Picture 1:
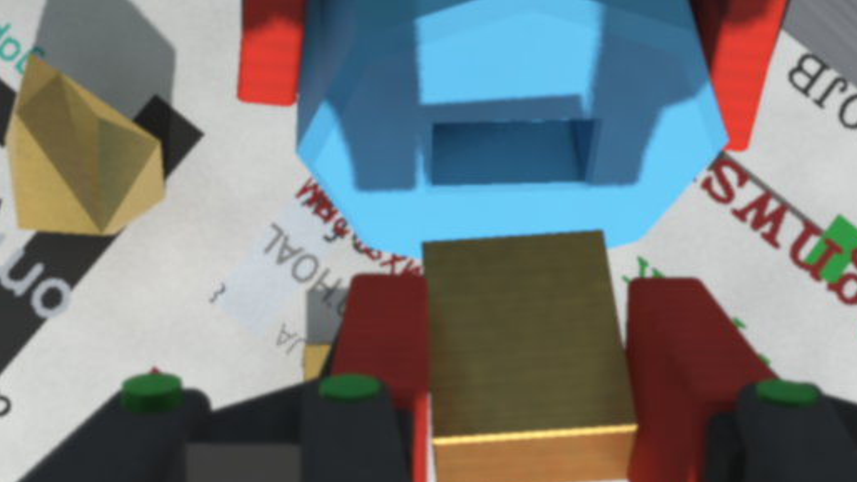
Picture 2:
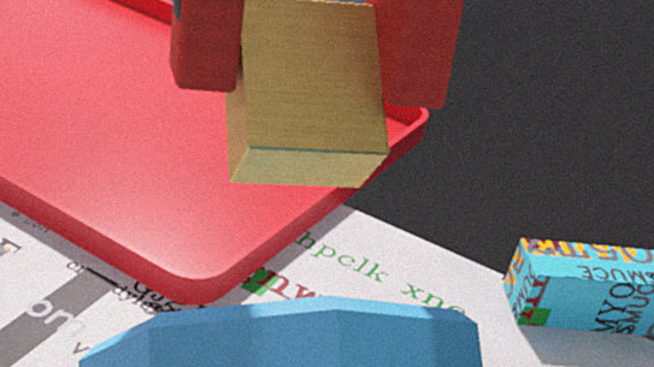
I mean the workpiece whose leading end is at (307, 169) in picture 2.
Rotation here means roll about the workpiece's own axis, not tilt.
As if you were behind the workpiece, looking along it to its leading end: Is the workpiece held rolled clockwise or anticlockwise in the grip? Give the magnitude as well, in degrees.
4° anticlockwise
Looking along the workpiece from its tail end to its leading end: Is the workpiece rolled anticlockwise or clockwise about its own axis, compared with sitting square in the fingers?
anticlockwise
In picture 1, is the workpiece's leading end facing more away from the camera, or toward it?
away
